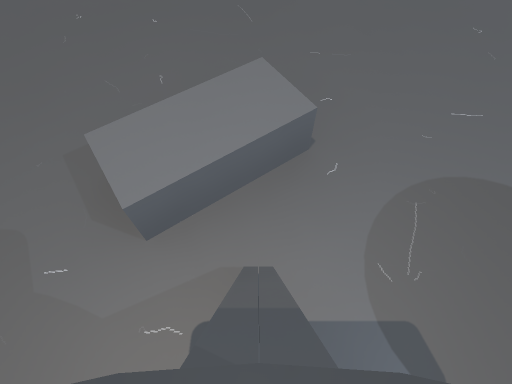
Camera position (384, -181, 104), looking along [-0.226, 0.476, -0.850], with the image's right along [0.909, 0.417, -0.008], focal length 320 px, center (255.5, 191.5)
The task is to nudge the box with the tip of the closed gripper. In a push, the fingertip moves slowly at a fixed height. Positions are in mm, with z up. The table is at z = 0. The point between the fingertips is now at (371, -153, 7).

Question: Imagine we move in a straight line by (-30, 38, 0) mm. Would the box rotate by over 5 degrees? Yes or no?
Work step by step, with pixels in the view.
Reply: The push goes from (258, 272) to (227, 152).
In the view, it goes mostly up.
The center of mass is at (208, 142). Projected to the push's height, it's at (209, 149).
The push's line passes right of the center of mass.
Pushing up, right of the center of mass, turns it counterclockwise.
Answer: Yes
